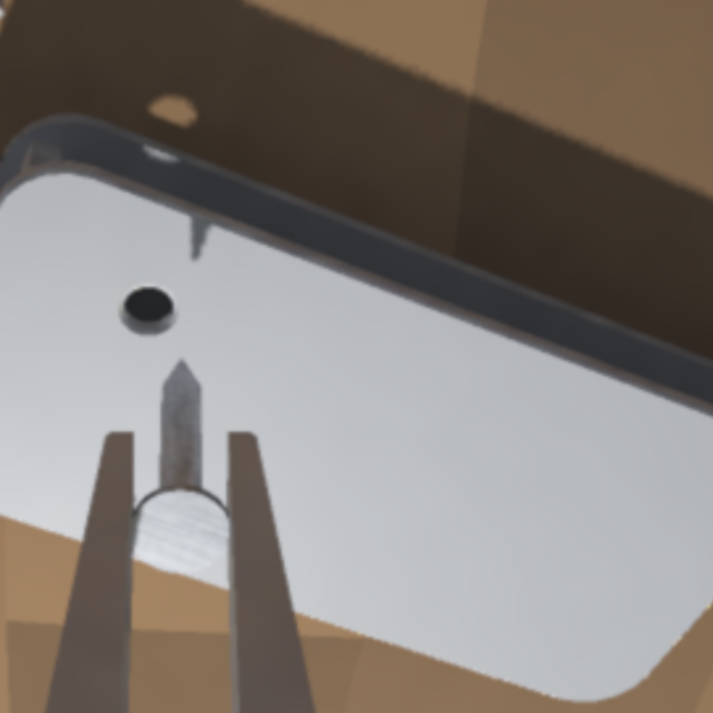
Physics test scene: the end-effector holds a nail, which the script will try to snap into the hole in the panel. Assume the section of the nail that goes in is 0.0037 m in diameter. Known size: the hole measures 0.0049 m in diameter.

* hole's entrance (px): (148, 310)
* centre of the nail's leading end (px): (181, 361)
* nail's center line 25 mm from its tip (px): (180, 511)
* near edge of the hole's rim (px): (148, 288)
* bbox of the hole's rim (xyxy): [123, 288, 174, 332]
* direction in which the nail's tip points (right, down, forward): [0.03, -0.58, 0.81]
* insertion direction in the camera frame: [0.03, -0.65, 0.76]
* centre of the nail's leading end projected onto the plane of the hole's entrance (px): (181, 330)

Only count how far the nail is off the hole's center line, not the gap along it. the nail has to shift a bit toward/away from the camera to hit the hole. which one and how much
toward, 2.2 mm

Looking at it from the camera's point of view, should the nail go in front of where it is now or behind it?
front

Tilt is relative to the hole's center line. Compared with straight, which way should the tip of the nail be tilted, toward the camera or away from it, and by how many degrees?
Toward the camera, 5°

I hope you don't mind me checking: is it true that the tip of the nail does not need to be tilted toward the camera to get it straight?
No

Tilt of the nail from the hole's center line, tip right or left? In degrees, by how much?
0°
